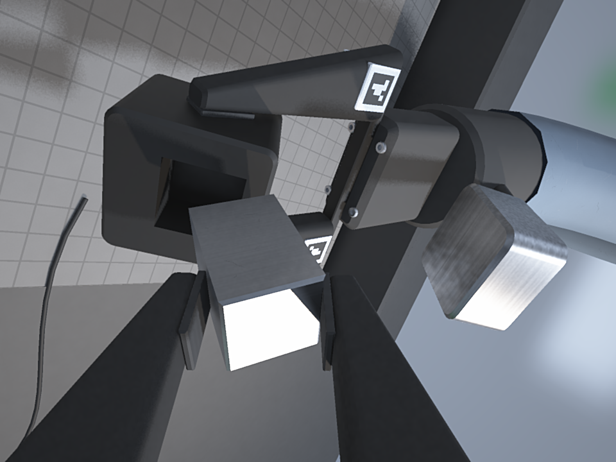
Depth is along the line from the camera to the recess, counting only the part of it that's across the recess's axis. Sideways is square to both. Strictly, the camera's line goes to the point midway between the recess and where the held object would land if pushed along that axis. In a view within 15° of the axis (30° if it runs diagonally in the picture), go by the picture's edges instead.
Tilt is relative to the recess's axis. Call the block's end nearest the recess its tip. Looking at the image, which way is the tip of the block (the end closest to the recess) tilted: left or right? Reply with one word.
left
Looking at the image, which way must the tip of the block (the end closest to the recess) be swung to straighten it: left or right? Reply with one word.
right
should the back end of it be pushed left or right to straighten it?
left
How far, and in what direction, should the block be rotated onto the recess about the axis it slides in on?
15 degrees clockwise
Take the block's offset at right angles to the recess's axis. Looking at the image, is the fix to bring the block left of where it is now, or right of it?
The fix is to bring it left.
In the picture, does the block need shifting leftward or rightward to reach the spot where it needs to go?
It needs shifting leftward.
